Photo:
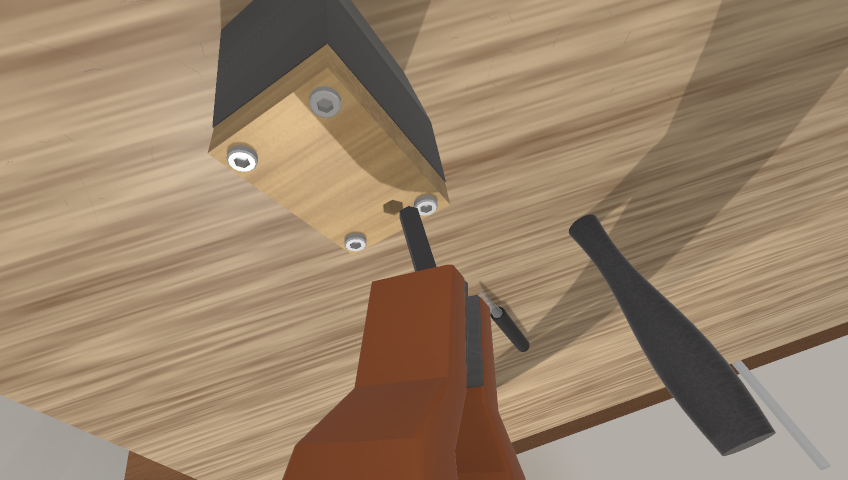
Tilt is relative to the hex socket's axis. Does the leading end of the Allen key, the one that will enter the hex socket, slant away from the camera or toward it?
toward
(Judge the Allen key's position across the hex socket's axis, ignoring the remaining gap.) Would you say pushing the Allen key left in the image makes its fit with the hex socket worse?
No
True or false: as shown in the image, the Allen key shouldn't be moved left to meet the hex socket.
False
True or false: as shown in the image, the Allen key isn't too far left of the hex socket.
True
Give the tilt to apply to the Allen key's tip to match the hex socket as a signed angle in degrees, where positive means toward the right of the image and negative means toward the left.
+6°
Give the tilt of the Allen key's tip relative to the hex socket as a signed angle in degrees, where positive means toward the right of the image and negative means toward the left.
-6°
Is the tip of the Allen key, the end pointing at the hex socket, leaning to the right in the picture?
No
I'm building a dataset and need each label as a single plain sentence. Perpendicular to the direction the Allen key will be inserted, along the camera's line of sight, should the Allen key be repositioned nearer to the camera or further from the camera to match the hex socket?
It should be repositioned further from the camera.
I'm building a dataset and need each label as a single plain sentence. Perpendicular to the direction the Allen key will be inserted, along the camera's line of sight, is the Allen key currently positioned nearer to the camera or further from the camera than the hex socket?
It is positioned nearer to the camera.
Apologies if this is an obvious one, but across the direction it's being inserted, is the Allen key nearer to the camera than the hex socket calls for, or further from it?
nearer
